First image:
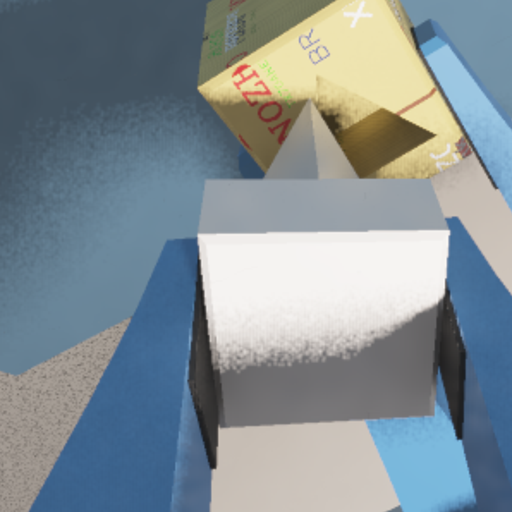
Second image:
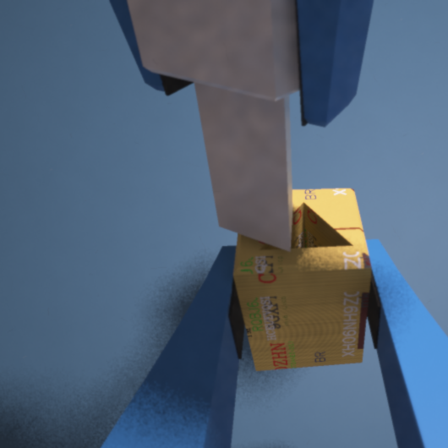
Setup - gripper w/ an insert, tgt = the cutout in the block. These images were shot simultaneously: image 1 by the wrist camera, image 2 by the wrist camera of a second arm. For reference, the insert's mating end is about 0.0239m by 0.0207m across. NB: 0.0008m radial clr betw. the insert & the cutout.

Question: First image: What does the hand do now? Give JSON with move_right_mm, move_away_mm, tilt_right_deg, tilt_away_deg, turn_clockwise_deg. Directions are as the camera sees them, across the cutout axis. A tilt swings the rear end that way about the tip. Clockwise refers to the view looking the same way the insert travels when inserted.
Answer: {"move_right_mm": 10.3, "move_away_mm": -3.9, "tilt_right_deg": 0, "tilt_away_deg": 5, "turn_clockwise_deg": -33}
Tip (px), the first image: (311, 166)
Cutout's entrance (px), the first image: (360, 138)
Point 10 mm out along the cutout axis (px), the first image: (365, 163)
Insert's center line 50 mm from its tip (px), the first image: (325, 303)
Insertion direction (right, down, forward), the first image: [-0.17, -0.65, 0.74]
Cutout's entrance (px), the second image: (305, 231)
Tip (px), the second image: (267, 227)
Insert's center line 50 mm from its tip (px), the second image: (251, 22)
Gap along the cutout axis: 1 mm
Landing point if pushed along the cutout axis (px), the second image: (268, 231)
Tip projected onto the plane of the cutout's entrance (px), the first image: (310, 163)

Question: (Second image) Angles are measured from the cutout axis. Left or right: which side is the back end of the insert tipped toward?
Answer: Right

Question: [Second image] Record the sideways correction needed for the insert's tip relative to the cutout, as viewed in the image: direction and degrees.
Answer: Right, 2°
